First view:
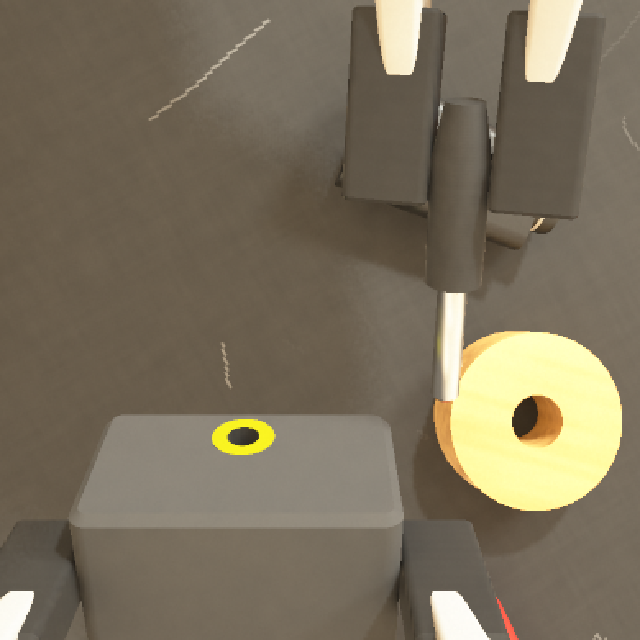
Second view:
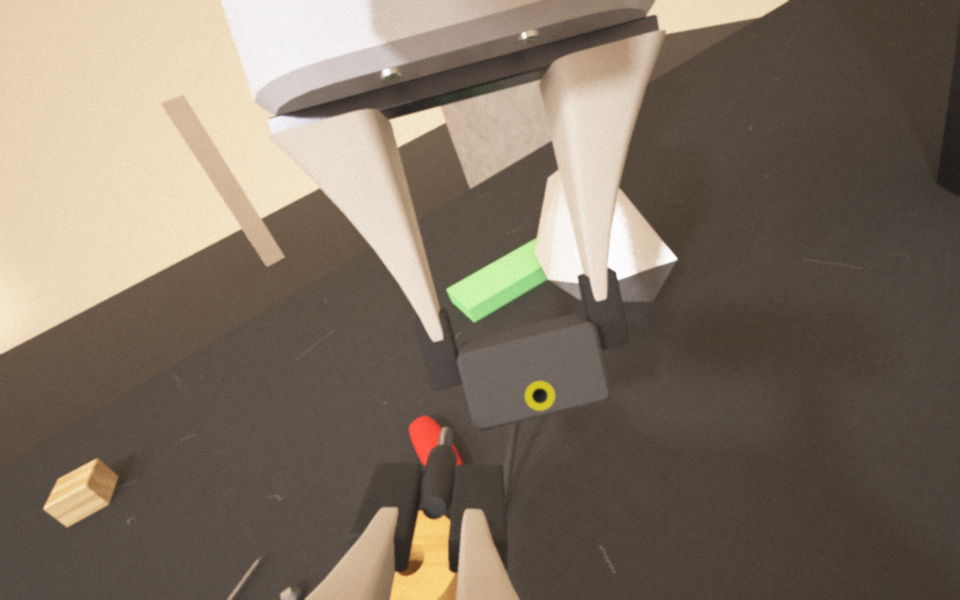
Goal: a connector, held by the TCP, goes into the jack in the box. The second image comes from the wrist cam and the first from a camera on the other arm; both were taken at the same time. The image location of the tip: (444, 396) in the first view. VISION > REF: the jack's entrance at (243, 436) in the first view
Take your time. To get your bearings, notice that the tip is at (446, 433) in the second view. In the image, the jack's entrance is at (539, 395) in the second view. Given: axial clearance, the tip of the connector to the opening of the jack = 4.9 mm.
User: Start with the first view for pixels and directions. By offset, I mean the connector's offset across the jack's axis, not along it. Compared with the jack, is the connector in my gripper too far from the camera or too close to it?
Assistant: It's too far from the camera.

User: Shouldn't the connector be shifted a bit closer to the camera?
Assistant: Yes

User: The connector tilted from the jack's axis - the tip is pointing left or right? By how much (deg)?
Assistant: 0°

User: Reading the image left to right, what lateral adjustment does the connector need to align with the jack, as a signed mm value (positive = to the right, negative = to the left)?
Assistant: -28.5 mm
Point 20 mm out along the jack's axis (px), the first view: (237, 310)
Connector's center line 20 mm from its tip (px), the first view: (453, 267)
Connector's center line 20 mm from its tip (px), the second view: (441, 462)
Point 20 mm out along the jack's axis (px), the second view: (549, 418)
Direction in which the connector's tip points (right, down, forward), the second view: [0.00, -0.09, 1.00]
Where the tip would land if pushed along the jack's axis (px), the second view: (447, 427)
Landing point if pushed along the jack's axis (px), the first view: (442, 426)

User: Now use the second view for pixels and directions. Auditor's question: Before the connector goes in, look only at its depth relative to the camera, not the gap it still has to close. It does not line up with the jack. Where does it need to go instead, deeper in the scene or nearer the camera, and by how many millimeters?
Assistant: Nearer the camera, 7.3 mm

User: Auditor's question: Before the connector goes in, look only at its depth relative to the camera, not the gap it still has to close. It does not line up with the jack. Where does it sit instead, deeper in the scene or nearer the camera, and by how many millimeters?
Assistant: Deeper in the scene, 7.3 mm
